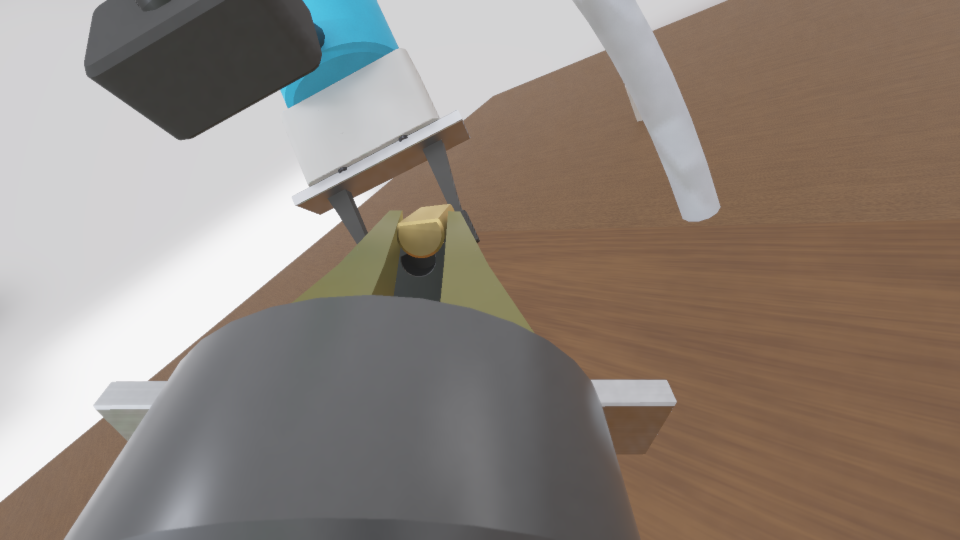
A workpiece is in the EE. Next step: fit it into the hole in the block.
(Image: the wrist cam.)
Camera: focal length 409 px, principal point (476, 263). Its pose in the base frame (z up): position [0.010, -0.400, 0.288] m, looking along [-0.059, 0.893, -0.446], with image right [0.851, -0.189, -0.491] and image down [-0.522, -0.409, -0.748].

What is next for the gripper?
Roll the workpiece 19° anticlockwise, as seen from its rear end. Move the workpiece 9.9 mm to the left and 21.2 mm toward the bottom of the picture. Then guide it straight in.
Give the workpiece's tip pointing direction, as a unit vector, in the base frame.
[0.08, 0.96, -0.26]
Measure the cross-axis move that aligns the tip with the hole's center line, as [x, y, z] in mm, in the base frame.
[-19.5, -2.2, -12.8]
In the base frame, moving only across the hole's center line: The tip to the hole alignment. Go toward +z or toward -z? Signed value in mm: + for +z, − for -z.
-12.8
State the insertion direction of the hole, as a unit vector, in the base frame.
[0.06, 0.96, -0.26]
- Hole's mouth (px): (418, 259)
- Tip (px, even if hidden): (437, 215)
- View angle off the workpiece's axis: 10°
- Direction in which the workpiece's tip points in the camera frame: [0.02, -0.24, 0.97]
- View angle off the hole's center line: 15°
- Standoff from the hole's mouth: 7.1 mm
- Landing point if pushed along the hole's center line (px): (438, 213)
